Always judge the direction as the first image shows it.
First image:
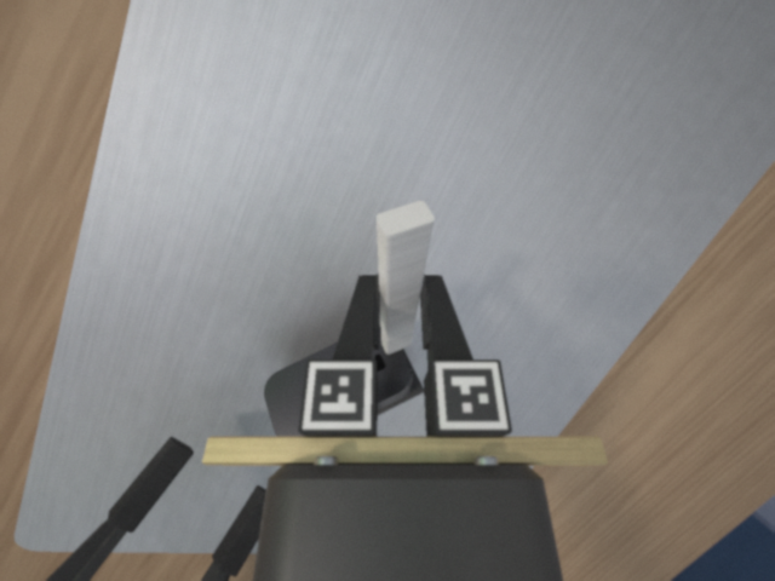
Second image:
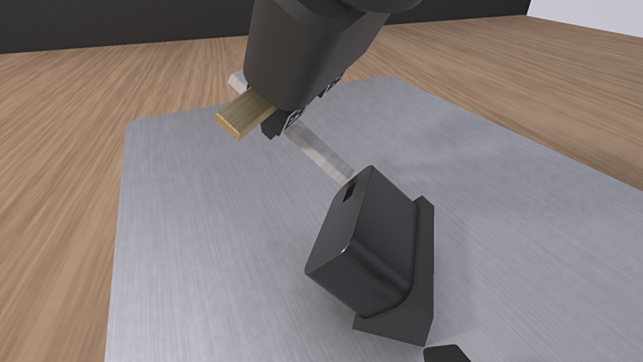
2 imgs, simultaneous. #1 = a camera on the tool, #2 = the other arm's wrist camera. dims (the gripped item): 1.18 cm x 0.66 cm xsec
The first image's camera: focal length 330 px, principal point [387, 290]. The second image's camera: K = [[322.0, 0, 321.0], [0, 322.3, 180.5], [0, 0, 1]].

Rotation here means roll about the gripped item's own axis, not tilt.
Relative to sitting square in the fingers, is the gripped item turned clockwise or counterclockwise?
counterclockwise
